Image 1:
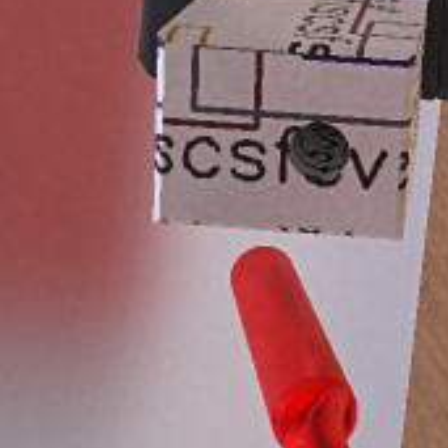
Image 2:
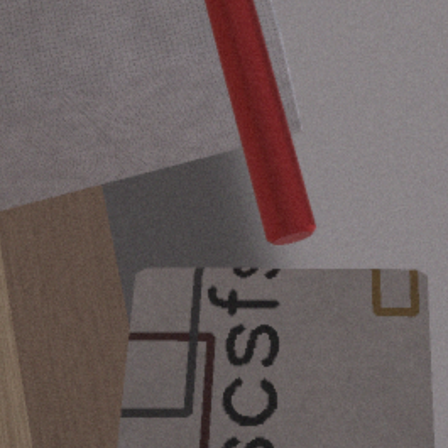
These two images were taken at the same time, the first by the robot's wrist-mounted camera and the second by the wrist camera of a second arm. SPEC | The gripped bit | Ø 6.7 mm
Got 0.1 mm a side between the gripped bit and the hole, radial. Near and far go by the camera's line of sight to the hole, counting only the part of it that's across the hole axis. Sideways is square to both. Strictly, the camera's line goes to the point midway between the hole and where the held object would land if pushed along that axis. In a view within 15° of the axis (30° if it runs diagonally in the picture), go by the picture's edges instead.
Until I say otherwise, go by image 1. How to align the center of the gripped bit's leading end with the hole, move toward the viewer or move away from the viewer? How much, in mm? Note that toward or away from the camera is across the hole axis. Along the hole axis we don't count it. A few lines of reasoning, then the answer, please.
Image 1: leading end at [261, 275], hole at [319, 151]
Image 2: leading end at [292, 238], hole at [250, 298]
Let g be the gap along the axis, d the offset away from image 1's camera, and s the offset to the right in image 1
s ≈ -0.5 mm
In image 1 it looks 14.2 mm out along the axis: 0.34 g + 0.94 d + 0.01 s = 14.2
In image 2 it looks 7.9 mm out along the axis: 0.96 g - 0.24 d - 0.11 s = 7.9
Solving: g = 11.0 mm, d = 11.1 mm
Final answer: Toward, 11.1 mm
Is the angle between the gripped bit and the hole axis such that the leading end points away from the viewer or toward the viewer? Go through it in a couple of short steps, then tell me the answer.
Leading end at [261, 275]
30 mm back along its center line: [301, 380]
If it were straight, that would be at [197, 426]
The difference has a component of 70.2 px toward the viewer
At about 11.05 px/mm, that's 70.2 / 11.05 = 6.4 mm
Its rear end leans asin(6.4 / 30) = 12° that way, so its leading end points away from the viewer
Final answer: Away
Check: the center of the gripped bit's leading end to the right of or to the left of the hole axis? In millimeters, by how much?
Left, 0.5 mm
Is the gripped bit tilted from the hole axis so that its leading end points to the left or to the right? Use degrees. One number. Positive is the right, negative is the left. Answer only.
-12
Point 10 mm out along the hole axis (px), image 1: [306, 182]
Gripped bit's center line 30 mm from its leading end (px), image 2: [237, 33]
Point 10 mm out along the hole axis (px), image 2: [254, 215]
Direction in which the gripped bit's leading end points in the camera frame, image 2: [0.27, 0.93, -0.25]
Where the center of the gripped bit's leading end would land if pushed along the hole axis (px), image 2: [290, 321]
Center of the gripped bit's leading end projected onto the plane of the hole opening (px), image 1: [278, 235]
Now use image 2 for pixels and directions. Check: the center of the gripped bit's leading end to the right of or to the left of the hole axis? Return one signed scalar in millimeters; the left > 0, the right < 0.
-4.8
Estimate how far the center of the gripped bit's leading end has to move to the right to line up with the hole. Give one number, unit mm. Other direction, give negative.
-4.8
